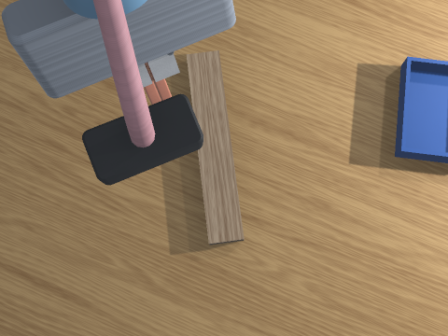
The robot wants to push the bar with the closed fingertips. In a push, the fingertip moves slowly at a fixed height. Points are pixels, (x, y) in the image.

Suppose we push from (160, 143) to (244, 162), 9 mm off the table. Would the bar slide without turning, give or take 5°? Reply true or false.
false
